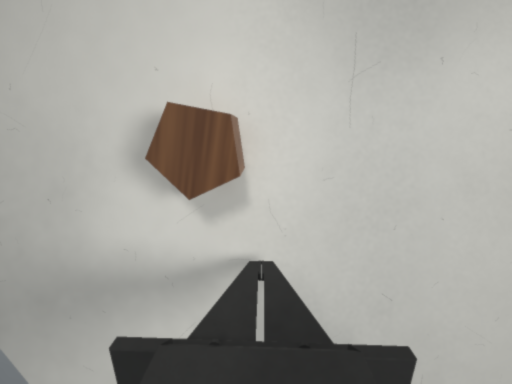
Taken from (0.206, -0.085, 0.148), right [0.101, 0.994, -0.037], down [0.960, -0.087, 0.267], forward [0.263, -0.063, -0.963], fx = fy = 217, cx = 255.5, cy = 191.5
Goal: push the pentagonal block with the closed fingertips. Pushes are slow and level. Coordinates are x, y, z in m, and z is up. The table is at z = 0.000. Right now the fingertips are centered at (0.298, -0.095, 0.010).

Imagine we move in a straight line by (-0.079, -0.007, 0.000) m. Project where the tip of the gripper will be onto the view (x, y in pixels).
(239, 155)

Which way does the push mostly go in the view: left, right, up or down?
up

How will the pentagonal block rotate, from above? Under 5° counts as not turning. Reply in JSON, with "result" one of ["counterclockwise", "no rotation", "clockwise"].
{"result": "counterclockwise"}

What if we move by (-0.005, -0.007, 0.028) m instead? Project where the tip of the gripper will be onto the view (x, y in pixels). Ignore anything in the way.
(248, 285)
